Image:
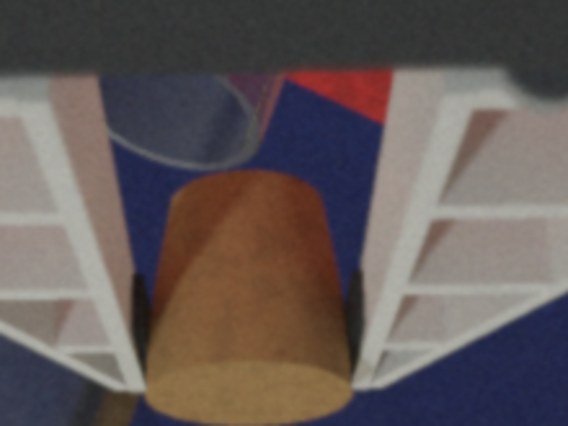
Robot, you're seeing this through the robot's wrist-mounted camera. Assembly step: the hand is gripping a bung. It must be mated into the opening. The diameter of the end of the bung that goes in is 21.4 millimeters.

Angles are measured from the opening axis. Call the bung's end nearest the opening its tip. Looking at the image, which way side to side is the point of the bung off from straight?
Left

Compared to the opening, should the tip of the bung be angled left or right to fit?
Right.

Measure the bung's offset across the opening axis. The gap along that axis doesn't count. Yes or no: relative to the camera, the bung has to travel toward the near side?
No

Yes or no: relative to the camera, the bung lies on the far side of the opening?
No

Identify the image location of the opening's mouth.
(163, 108)

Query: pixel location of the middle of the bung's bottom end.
(246, 206)

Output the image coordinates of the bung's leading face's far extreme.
(231, 238)

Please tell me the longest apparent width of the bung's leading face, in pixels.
151 px

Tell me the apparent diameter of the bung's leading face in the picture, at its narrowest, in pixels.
69 px

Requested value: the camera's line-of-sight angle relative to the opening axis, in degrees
58 degrees

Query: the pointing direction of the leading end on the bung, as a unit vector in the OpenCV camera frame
[0.00, -0.95, 0.31]

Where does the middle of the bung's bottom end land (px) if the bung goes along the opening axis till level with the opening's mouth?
(272, 135)
